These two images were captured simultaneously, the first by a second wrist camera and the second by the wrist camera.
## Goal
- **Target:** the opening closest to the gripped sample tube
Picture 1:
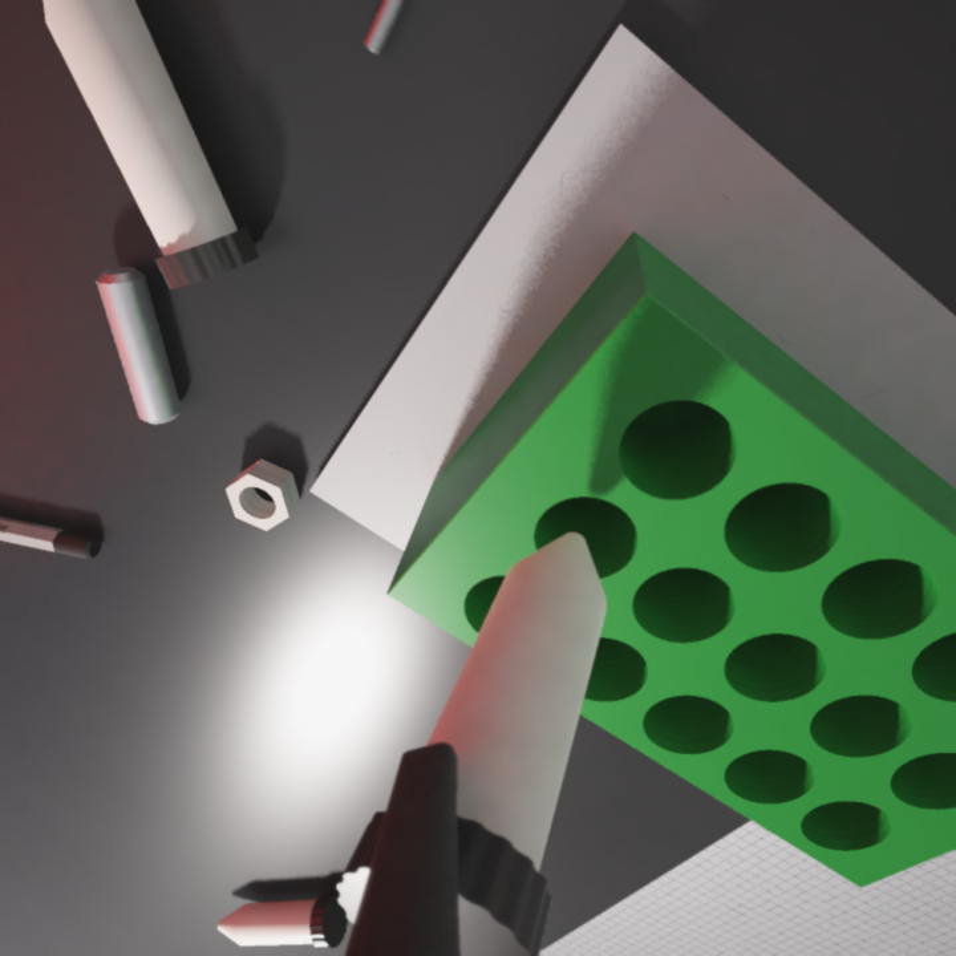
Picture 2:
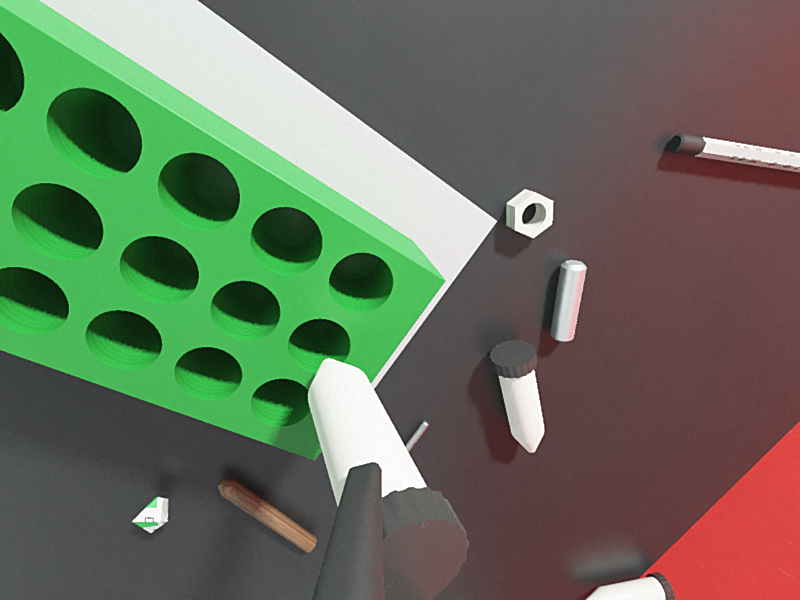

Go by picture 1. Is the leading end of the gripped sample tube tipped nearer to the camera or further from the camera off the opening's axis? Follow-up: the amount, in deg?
nearer, 1°
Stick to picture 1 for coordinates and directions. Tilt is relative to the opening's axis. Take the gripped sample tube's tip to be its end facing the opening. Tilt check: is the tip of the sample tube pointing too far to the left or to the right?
right
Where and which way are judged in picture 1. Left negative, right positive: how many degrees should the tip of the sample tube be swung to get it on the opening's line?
-10°
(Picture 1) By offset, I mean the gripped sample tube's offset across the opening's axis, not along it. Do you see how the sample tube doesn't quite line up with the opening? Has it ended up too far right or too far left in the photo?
It's ended up too far left.
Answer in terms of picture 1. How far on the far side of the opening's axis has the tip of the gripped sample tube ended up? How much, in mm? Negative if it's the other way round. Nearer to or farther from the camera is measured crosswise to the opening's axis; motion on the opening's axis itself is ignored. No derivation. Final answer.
-4
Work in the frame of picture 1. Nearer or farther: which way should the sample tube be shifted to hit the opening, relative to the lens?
Farther
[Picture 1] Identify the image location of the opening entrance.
(585, 539)
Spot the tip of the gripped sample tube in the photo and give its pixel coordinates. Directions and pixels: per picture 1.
(574, 542)
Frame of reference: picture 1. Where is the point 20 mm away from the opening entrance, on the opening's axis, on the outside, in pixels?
(582, 600)
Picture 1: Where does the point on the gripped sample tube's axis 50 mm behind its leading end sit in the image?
(502, 739)
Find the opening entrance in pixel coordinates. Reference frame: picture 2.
(319, 346)
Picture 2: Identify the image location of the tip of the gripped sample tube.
(327, 364)
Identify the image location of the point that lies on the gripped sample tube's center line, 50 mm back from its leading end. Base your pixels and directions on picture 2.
(369, 465)
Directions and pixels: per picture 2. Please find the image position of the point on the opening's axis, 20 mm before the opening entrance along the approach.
(320, 377)
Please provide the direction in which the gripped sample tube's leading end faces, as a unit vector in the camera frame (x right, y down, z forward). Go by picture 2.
[-0.35, -0.36, 0.86]
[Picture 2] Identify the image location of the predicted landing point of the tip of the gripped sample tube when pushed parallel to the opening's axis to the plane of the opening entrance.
(327, 355)
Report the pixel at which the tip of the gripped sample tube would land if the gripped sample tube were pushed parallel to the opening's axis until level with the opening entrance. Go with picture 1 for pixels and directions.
(575, 524)
